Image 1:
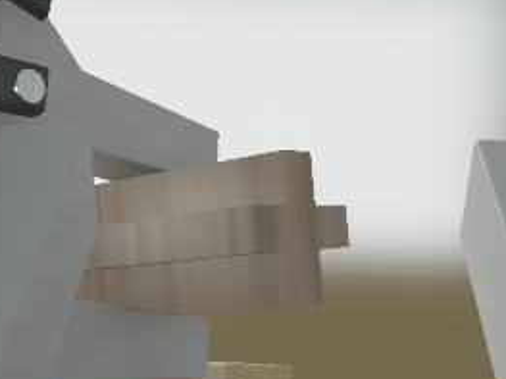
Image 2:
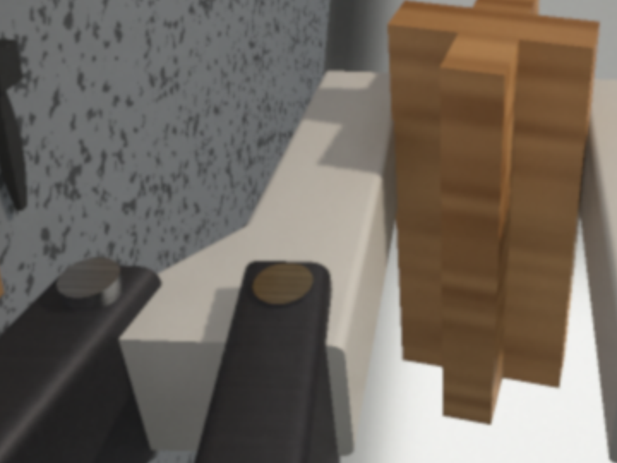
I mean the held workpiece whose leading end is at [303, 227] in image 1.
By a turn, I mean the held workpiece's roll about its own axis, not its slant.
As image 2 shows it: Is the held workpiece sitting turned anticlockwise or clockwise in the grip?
clockwise
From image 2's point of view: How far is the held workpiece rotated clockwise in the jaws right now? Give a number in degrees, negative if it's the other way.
+11
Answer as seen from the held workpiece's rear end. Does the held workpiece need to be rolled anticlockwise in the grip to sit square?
yes
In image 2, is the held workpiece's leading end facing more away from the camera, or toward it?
away
